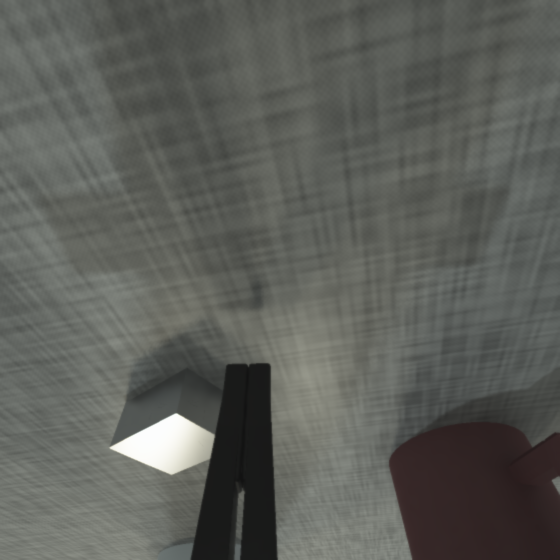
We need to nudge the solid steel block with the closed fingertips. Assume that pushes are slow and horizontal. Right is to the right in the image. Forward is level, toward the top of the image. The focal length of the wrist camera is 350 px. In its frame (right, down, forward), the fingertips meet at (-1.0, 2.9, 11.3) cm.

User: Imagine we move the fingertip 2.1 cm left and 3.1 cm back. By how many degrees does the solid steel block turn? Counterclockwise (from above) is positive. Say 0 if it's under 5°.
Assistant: 0

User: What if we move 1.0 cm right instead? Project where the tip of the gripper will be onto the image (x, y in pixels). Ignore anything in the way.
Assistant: (278, 370)

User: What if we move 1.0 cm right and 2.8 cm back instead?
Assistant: (280, 416)

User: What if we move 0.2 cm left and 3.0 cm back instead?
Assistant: (249, 419)

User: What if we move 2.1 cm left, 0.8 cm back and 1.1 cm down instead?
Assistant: (192, 359)

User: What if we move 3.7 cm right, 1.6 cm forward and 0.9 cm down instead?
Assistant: (364, 314)

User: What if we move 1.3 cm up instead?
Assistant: (246, 407)

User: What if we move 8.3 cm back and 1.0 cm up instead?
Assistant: (258, 502)
